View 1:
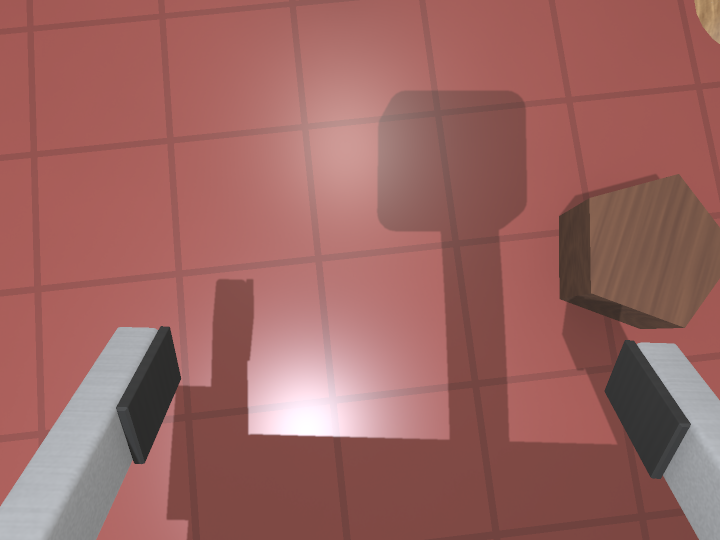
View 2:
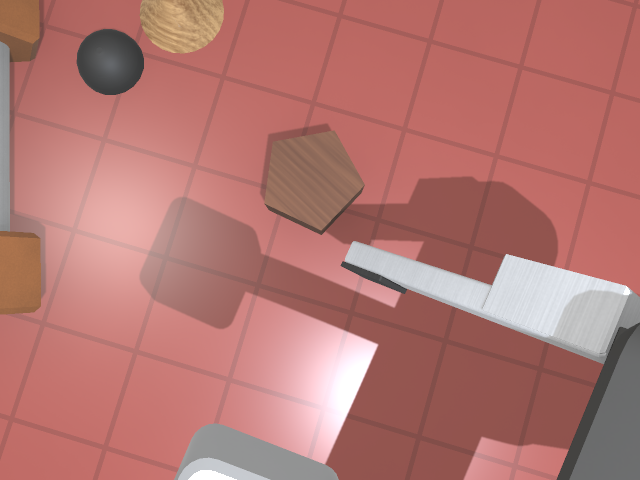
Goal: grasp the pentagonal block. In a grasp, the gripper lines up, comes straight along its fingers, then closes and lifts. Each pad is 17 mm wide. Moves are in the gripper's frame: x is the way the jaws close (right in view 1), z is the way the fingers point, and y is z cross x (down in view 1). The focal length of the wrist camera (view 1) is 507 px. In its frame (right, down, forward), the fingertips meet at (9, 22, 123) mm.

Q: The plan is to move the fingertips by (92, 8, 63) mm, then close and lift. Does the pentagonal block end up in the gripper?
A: Yes

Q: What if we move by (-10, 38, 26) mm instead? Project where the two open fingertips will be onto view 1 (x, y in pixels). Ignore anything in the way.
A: (190, 386) and (516, 395)
